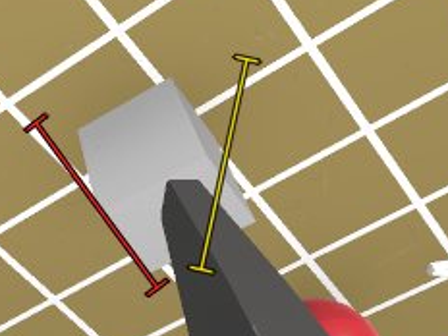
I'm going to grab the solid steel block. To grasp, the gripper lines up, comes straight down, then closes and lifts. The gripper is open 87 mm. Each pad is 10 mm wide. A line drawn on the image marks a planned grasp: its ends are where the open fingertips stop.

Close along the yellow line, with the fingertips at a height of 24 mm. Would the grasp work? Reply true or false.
false
